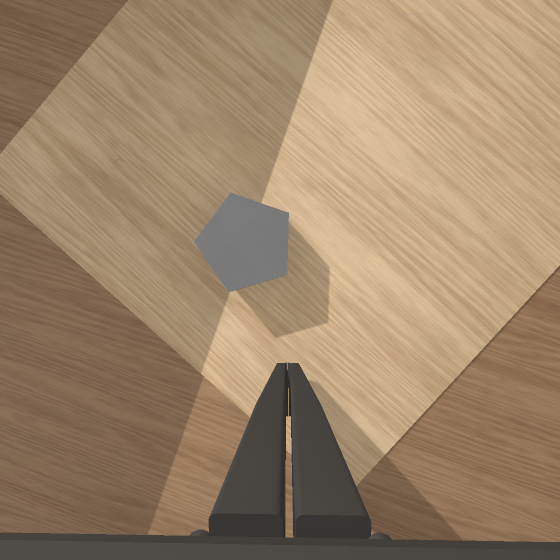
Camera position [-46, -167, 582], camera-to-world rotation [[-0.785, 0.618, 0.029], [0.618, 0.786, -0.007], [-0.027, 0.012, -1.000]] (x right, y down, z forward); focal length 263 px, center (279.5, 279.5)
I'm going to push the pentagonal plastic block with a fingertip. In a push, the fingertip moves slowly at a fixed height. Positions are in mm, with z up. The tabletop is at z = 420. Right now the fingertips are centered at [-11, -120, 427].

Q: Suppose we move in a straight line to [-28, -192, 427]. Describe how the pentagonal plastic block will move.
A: It slides, and turns clockwise by about 25° (seen from above).
